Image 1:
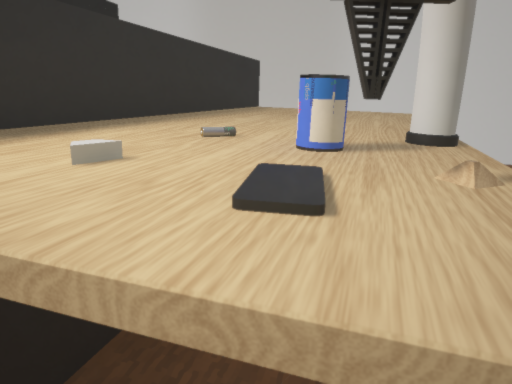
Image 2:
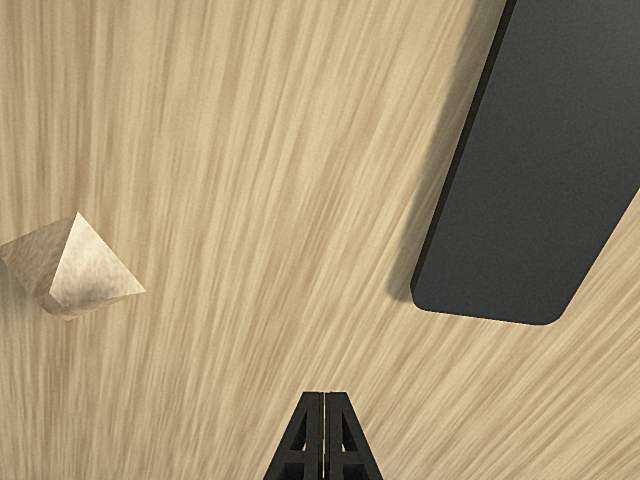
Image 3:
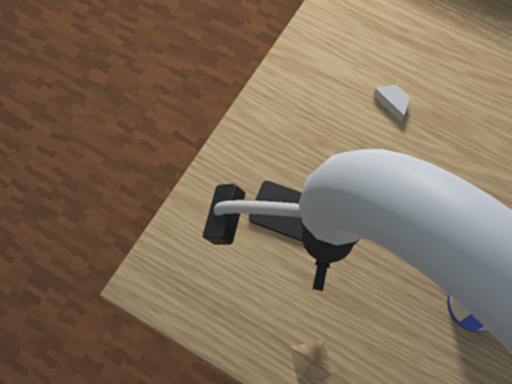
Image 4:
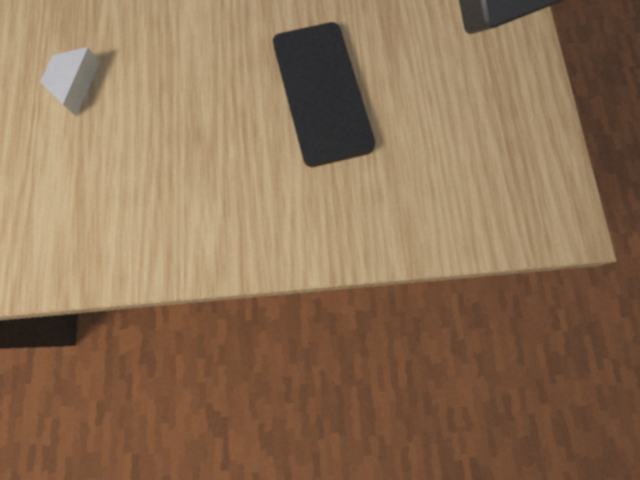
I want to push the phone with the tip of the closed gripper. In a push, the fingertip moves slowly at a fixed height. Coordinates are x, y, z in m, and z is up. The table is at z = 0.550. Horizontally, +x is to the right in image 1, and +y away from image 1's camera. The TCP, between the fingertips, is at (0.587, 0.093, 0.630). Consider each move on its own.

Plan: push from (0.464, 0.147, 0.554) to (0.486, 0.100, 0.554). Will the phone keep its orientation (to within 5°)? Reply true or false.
false

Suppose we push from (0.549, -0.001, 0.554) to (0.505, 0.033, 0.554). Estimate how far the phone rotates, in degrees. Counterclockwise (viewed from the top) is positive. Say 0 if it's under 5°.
-21

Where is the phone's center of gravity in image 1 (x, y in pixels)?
(284, 184)

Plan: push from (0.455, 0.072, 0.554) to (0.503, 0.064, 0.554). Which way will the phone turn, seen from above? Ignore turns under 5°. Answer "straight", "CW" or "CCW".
CW

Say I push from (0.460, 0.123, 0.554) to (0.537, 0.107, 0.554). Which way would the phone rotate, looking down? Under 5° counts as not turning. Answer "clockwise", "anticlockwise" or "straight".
clockwise

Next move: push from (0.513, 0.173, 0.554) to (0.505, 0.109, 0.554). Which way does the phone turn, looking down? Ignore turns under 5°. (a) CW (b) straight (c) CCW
b

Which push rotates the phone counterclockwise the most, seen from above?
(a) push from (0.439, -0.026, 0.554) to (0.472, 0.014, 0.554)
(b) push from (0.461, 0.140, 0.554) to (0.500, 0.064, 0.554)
(a)
